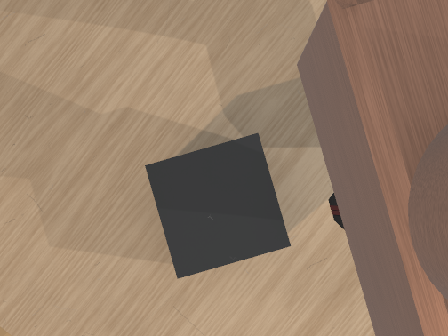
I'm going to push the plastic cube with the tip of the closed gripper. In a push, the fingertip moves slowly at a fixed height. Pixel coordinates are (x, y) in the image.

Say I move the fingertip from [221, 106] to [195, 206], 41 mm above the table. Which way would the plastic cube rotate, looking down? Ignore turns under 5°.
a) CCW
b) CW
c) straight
a
